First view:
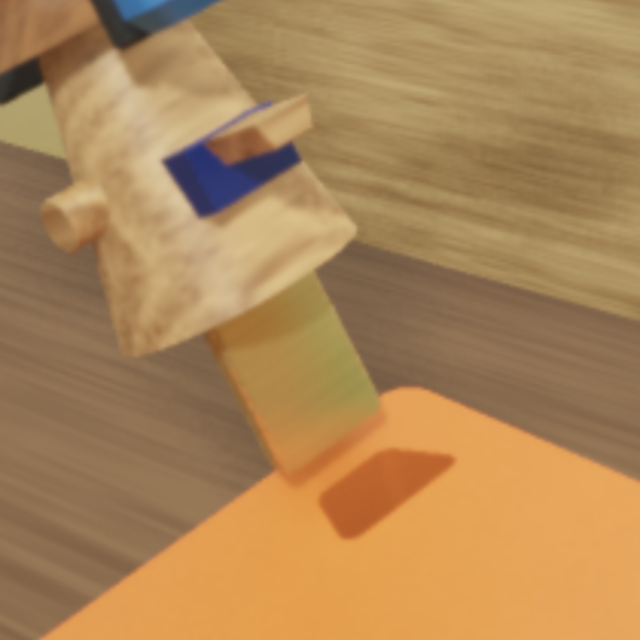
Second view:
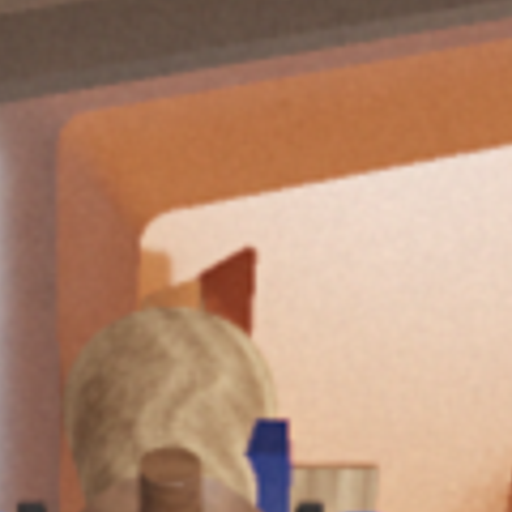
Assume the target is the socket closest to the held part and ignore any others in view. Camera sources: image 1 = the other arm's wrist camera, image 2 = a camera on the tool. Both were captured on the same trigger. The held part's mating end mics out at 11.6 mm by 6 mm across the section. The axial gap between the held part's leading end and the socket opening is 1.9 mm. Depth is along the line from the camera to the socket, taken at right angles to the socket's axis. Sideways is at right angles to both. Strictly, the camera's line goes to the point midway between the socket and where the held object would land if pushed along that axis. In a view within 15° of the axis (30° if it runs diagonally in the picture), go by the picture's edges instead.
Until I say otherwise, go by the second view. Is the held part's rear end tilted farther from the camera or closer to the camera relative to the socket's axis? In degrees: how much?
closer, 14 degrees
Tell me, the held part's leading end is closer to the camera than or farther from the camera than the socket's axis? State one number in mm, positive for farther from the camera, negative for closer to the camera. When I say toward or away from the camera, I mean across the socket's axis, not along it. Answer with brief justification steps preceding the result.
The second view: tip at (170,325), socket at (223,302)
The first view: tip at (319,443), socket at (377,486)
Let g be the gap along the axis, d the offset away from the second view's camera, and s the offset to the right in the second view
s ≈ -5.6 mm
In the second view it looks -1.6 mm out along the axis: 0.66 g + 0.75 d + 0.02 s = -1.6
In the first view it looks 4.7 mm out along the axis: 0.81 g - 0.54 d - 0.22 s = 4.7
Solving: g = 1.9 mm, d = -3.6 mm
Answer: -3.6
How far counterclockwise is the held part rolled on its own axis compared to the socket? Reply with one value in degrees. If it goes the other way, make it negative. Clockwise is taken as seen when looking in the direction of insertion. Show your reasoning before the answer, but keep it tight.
Across its tip, its midline runs from (142,325) to (199,325)
Matched to the socket, that would run from (142,324) to (199,326)
So it's rolled about 2° counterclockwise
Answer: 2
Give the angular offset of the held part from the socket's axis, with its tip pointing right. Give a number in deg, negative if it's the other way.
19
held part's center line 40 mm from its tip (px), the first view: (101,23)
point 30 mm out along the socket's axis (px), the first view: (295,175)
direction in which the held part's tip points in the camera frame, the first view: [0.46, 0.88, 0.12]
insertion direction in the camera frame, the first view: [0.23, 0.86, 0.46]
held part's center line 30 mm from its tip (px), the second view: (170,508)
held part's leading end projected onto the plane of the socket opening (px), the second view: (163,316)
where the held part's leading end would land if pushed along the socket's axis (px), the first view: (324,460)
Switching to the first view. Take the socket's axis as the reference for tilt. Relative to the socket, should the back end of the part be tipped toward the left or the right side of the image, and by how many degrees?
Toward the right side, 12 degrees
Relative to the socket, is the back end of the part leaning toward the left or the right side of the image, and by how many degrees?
Toward the left side, 12 degrees
